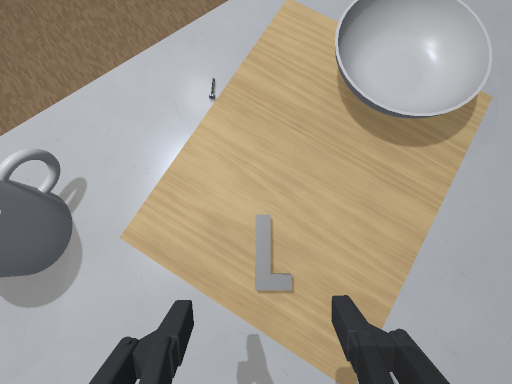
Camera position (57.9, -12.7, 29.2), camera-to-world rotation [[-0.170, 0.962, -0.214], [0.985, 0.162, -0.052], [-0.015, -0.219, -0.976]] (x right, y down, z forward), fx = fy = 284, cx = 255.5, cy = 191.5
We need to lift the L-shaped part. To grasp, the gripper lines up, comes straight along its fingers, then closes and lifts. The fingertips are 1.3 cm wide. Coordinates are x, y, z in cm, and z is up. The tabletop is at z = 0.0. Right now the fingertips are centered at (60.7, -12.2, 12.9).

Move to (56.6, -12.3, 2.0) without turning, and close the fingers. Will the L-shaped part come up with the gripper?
No

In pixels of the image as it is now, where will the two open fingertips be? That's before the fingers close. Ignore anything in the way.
(227, 243) and (306, 241)
